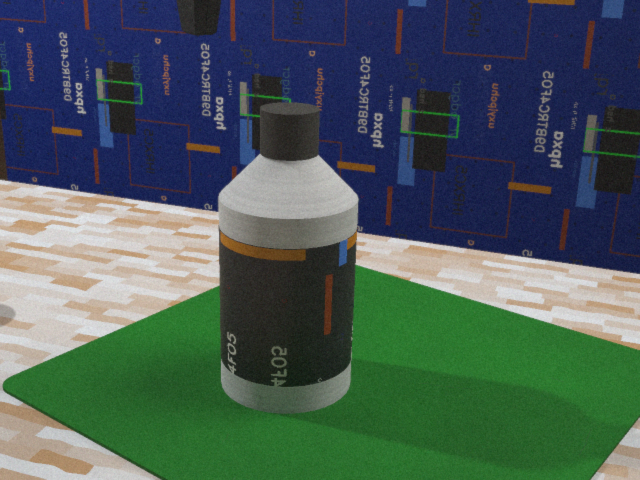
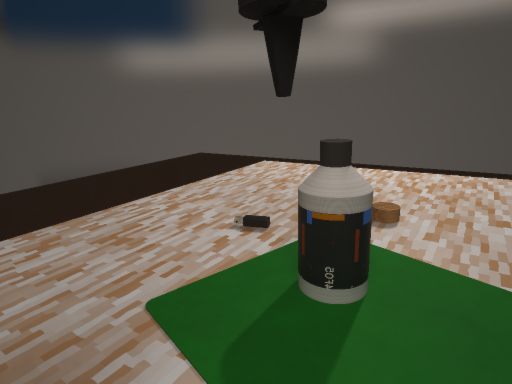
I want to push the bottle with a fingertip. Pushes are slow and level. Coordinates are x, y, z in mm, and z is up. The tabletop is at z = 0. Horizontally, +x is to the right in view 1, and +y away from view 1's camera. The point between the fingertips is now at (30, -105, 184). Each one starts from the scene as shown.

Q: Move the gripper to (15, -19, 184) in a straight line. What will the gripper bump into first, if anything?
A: Nothing

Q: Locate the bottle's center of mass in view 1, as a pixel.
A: (287, 276)

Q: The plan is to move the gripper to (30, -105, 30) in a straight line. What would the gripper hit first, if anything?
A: The bottle
